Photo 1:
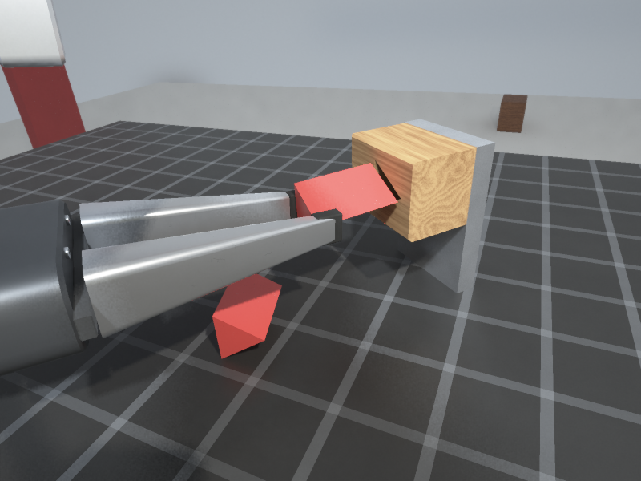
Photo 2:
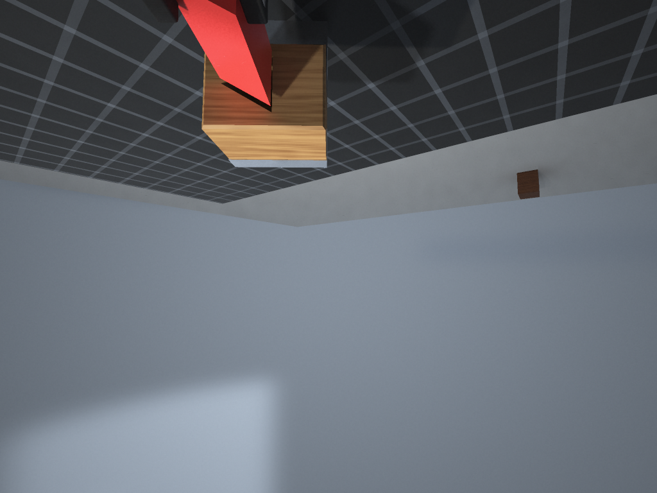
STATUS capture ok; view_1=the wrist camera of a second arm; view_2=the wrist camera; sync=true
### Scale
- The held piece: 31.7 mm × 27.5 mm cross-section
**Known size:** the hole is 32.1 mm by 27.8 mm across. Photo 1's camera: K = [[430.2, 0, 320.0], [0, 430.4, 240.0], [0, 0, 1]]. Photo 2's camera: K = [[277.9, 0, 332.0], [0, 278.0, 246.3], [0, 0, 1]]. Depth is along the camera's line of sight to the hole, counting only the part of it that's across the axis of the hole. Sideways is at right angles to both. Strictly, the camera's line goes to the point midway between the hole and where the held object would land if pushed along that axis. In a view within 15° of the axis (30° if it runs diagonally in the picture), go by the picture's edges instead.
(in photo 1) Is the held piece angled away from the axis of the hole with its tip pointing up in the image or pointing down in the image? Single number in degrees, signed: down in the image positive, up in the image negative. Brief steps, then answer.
Tip at (379, 191)
50 mm back along its center line: (306, 213)
If it were straight, that would be at (305, 211)
The difference has a component of 2.8 px down in the image
At about 1.77 px/mm, that's 2.8 / 1.77 = 1.6 mm
Its tail end leans asin(1.6 / 50) = 2° that way, so its tip points up in the image
Answer: -2
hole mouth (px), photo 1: (382, 188)
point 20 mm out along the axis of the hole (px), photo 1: (354, 195)
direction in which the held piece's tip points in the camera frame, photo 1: [0.88, -0.29, 0.38]
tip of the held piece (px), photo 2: (254, 77)
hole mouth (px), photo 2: (255, 83)
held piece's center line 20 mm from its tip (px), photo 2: (241, 47)
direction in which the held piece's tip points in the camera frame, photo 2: [0.01, 0.10, 1.00]
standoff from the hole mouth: 2.4 mm
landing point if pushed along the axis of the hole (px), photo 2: (255, 80)
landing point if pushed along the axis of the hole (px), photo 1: (382, 190)
